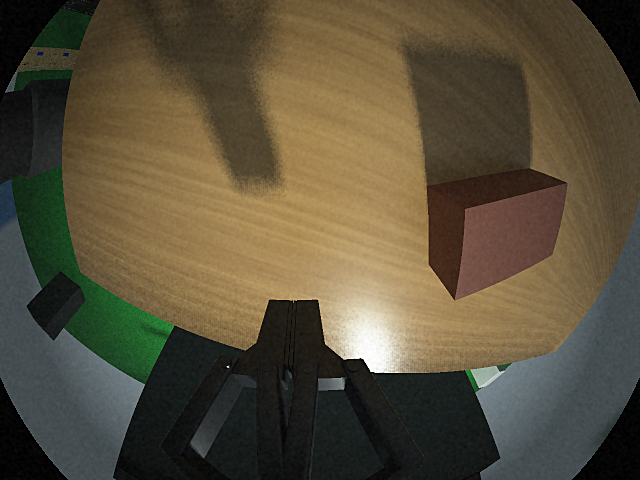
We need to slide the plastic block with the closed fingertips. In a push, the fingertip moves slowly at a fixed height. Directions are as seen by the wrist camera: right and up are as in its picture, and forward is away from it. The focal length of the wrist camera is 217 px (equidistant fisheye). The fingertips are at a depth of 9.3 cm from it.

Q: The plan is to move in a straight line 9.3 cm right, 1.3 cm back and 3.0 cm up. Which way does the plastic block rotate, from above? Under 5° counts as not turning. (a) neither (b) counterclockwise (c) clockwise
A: a

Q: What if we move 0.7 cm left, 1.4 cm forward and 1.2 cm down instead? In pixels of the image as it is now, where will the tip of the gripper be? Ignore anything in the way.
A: (284, 322)

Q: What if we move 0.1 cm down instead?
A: (294, 312)

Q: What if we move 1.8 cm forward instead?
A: (298, 299)

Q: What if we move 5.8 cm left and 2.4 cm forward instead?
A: (206, 291)

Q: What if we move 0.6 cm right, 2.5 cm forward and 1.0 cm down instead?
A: (309, 312)

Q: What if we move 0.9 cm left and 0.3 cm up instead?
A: (274, 301)
